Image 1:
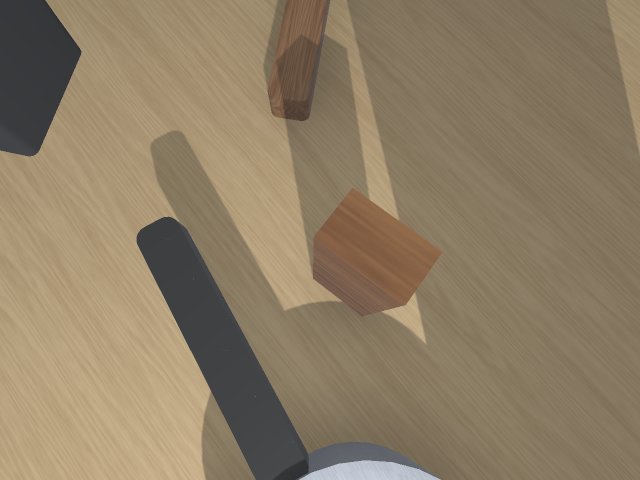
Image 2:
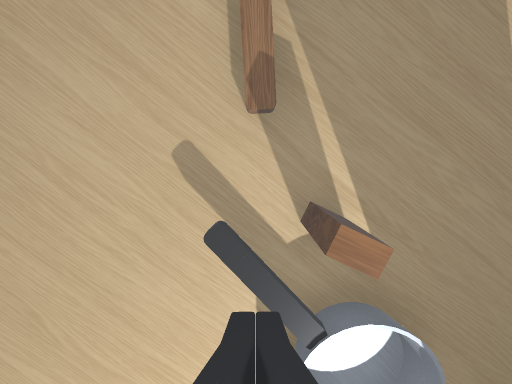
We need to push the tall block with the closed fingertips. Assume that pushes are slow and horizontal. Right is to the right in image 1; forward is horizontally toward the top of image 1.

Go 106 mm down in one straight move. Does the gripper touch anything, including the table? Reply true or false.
false

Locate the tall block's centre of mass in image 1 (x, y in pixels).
[358, 269]
